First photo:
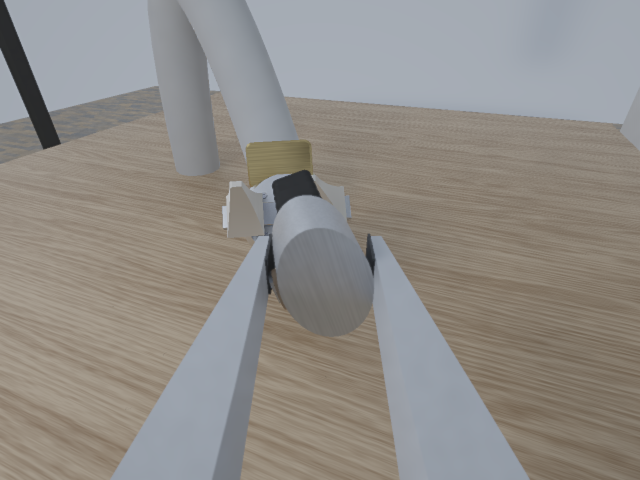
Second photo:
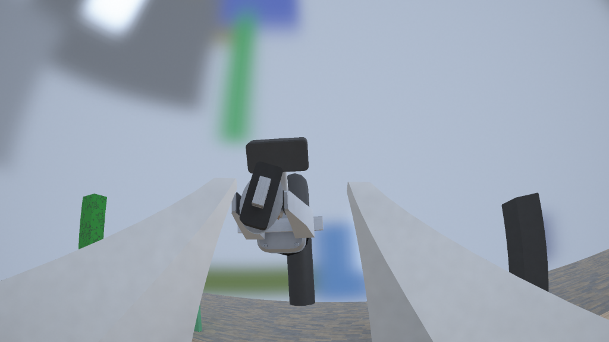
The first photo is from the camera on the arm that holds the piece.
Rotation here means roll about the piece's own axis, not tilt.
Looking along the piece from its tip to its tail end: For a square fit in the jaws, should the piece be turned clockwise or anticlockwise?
Anticlockwise
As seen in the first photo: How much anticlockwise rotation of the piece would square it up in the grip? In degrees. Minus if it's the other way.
-17
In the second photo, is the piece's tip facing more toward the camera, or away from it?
Toward
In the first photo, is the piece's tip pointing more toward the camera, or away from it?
Away
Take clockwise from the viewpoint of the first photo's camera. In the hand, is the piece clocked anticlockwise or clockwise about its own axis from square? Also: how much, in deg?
Anticlockwise, 17°
